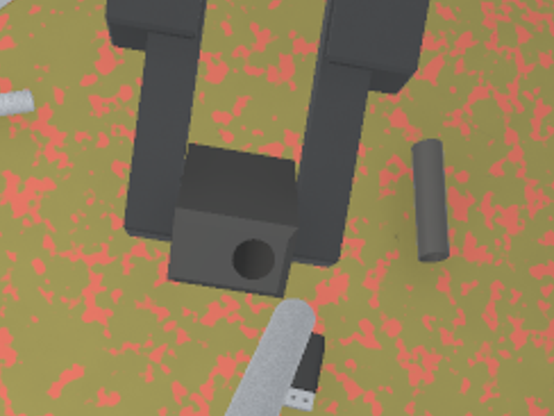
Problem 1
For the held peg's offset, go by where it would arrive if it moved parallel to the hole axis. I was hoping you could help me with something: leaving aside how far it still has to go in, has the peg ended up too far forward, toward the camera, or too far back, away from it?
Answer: forward
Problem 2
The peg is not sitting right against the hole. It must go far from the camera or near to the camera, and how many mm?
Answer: Far from the camera, by 1.0 mm.
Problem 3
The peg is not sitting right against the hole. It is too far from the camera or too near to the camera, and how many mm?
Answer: Too near to the camera, by 1.0 mm.
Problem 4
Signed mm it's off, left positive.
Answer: -9.9 mm
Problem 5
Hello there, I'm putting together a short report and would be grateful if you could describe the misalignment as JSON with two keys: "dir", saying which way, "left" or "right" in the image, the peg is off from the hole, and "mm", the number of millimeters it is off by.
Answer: {"dir": "right", "mm": 9.9}
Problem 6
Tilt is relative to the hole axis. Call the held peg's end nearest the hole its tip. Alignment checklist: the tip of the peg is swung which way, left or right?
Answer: right
